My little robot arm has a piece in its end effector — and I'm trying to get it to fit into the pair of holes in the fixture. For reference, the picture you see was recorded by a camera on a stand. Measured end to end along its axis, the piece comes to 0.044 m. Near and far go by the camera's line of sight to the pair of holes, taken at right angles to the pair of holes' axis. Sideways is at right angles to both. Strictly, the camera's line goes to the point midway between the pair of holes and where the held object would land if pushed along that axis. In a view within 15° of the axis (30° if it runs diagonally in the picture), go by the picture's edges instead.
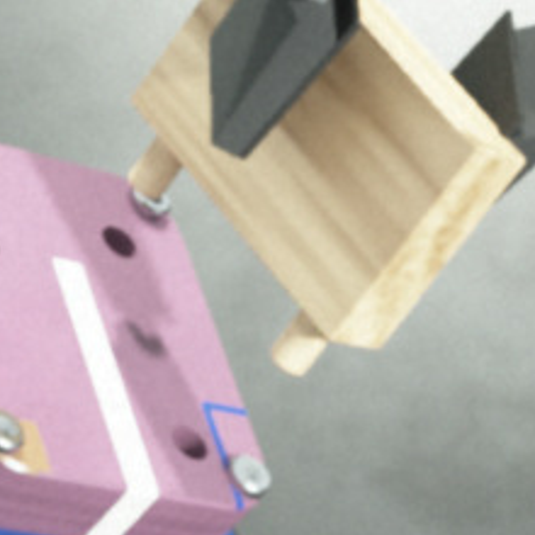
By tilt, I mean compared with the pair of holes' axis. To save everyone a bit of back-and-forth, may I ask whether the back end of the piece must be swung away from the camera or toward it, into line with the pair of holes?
Toward
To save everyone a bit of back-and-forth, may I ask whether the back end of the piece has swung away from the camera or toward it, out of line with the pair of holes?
Away
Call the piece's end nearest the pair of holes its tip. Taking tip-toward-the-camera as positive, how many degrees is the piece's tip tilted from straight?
12.0 degrees
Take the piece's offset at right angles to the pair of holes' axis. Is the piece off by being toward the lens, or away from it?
Toward the lens, 3 mm.
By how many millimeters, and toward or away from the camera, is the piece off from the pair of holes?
3 mm toward the camera.
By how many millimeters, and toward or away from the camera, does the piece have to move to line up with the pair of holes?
3 mm away from the camera.
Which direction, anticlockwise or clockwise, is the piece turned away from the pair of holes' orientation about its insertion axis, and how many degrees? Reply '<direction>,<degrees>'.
anticlockwise,11.5
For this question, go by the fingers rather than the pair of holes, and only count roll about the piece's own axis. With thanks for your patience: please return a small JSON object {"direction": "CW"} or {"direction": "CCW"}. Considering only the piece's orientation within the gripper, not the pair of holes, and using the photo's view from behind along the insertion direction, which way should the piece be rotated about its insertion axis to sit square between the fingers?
{"direction": "CW"}
